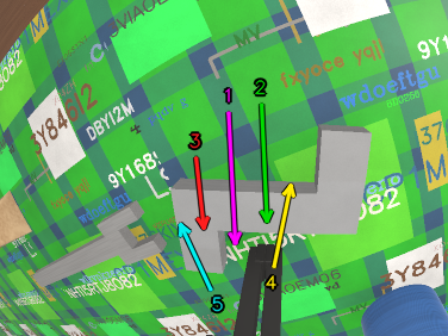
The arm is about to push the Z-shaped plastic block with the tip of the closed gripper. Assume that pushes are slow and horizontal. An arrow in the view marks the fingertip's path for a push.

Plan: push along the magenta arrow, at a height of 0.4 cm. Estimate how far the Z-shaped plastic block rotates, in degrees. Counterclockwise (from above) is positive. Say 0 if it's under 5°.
36
